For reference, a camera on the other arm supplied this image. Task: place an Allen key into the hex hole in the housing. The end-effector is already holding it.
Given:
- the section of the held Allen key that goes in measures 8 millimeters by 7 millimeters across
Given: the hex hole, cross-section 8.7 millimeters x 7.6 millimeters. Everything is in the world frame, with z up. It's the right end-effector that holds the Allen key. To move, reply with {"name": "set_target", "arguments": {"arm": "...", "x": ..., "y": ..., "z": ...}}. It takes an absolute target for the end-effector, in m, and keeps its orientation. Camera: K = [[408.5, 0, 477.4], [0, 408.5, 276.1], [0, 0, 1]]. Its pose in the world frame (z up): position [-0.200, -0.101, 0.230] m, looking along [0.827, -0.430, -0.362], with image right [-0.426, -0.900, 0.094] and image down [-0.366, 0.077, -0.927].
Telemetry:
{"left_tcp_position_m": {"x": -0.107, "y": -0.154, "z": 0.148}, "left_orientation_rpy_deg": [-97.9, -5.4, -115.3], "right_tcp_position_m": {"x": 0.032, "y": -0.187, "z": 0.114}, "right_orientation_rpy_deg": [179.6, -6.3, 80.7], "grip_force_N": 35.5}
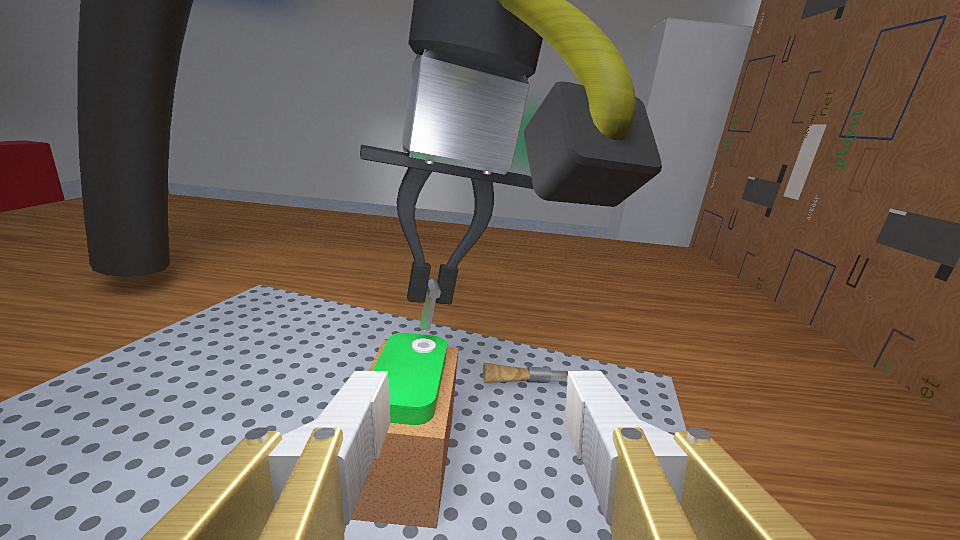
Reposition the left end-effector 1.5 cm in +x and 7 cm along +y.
{"name": "set_target", "arguments": {"arm": "left", "x": -0.092, "y": -0.084, "z": 0.148}}
